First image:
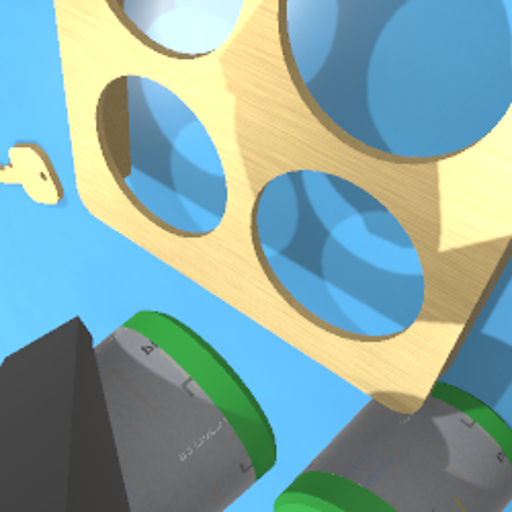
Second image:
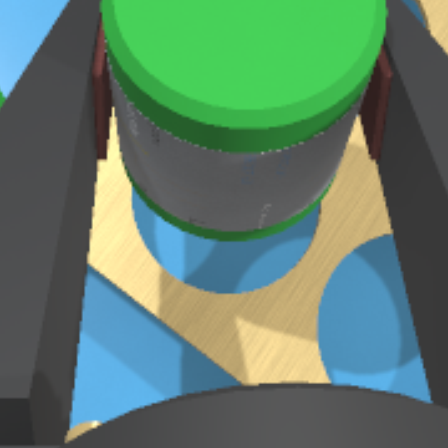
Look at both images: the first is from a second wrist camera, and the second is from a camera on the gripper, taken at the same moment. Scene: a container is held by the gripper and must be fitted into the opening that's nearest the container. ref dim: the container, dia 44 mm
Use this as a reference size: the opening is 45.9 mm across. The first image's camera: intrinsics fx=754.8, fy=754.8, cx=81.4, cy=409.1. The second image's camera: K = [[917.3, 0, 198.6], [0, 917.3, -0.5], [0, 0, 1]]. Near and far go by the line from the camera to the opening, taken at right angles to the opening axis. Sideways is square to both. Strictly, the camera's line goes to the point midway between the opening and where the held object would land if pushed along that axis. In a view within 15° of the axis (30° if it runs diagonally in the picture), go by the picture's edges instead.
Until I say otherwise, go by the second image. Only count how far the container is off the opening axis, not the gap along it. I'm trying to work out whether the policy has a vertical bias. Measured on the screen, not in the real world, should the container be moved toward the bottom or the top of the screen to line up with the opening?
Bottom
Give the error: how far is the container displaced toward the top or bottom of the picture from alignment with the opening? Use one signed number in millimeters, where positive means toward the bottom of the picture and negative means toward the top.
-3 mm
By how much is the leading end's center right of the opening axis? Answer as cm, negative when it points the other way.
-0.4
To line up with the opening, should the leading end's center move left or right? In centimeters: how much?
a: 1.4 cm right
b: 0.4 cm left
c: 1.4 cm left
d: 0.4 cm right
d
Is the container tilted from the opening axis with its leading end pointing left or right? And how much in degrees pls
4° right
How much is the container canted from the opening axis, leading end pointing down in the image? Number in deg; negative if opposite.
+11
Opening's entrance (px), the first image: (330, 261)
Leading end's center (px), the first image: (208, 385)
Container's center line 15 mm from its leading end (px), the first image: (156, 429)
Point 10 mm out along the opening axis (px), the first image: (303, 286)
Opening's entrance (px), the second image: (227, 194)
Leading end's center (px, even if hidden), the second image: (229, 137)
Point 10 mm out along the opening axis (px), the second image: (231, 185)
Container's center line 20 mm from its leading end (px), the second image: (234, 89)
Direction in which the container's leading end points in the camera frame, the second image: [-0.02, 0.56, 0.83]
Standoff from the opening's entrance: 4.2 cm
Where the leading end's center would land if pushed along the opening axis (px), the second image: (210, 181)
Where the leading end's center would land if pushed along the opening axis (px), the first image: (326, 275)
